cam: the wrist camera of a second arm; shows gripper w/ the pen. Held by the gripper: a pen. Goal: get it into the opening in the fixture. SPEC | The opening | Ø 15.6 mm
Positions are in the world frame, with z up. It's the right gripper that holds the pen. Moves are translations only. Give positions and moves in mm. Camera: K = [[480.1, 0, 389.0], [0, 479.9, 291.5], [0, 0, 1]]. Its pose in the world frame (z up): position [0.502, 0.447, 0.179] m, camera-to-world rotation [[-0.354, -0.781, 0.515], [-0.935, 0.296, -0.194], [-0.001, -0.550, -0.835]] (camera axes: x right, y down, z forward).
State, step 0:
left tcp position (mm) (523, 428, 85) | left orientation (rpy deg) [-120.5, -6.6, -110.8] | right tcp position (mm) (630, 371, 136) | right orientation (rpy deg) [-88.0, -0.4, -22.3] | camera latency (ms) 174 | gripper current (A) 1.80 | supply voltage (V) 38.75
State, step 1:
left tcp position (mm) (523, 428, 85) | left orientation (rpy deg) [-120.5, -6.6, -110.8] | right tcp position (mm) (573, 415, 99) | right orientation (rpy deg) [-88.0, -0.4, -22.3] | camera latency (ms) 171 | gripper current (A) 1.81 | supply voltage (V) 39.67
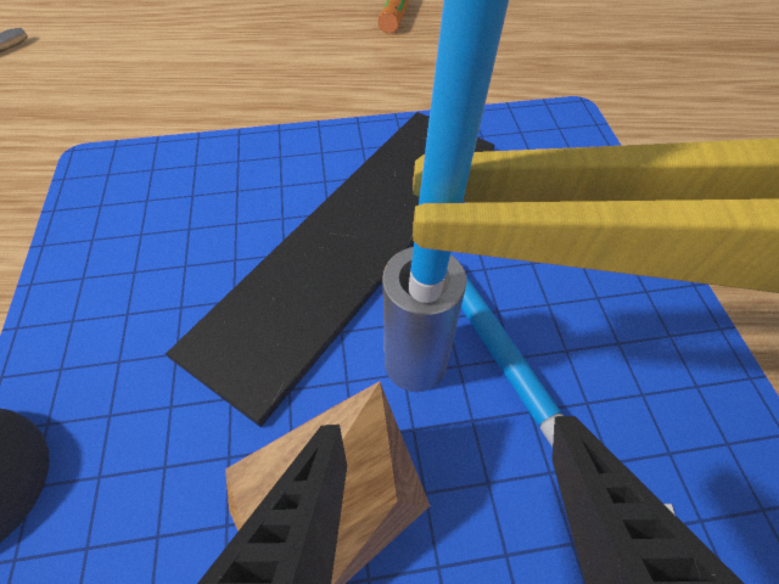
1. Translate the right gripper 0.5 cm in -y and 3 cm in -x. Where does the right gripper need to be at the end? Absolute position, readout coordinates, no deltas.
(543, 410, 99)
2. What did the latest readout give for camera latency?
171 ms
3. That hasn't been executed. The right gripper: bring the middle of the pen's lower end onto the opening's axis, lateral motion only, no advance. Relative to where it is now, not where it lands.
(5, -2, 0)
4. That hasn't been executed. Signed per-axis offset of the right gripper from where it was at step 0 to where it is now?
(-57, 44, -37)
